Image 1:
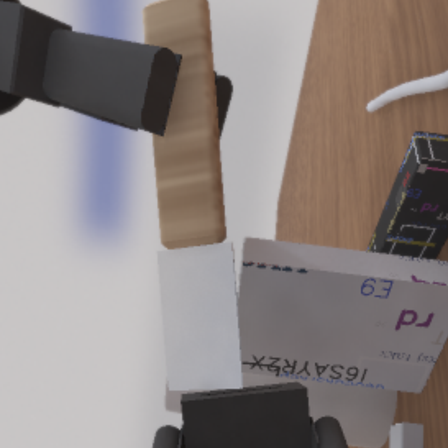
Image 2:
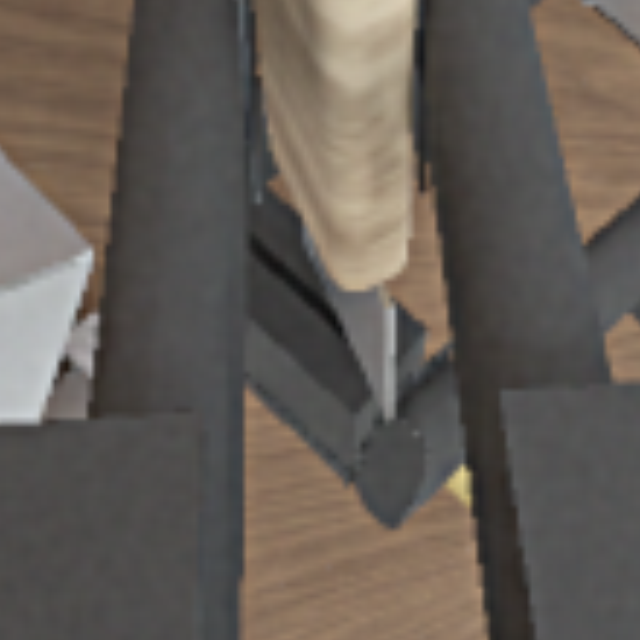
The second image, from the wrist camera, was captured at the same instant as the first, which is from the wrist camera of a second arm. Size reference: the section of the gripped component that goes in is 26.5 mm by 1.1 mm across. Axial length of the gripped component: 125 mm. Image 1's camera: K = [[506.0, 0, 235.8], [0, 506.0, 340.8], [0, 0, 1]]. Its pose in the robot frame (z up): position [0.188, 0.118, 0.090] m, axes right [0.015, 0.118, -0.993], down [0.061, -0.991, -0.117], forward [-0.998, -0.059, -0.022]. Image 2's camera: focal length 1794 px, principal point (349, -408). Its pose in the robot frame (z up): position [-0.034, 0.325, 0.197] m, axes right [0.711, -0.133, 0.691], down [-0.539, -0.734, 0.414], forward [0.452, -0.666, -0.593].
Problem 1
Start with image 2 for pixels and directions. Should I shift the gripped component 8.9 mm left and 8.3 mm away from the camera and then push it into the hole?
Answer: No. Twist the gripped component 23° counterclockwise, as seen from its back end. Then make that move, and push it straight in.

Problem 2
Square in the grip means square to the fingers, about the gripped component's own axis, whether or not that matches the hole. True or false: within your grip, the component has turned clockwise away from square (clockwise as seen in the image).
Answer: False

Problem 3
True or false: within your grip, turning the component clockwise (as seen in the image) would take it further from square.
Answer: False
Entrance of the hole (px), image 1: (242, 391)
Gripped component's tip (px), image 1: (205, 389)
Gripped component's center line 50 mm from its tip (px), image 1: (193, 237)
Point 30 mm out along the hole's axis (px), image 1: (233, 300)
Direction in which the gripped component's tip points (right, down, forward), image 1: [0.08, 1.00, 0.04]
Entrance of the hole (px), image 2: (280, 269)
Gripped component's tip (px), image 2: (345, 327)
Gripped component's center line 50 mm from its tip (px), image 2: (337, 191)
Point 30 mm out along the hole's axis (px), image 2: (277, 189)
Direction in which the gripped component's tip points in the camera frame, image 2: [0.02, 0.63, 0.78]
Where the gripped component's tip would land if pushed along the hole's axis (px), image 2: (345, 331)
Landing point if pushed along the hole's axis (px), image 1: (205, 394)
